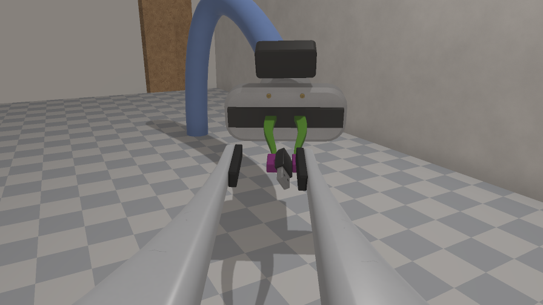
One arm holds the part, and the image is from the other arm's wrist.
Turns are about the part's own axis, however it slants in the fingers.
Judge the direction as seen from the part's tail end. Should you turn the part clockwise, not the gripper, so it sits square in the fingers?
No
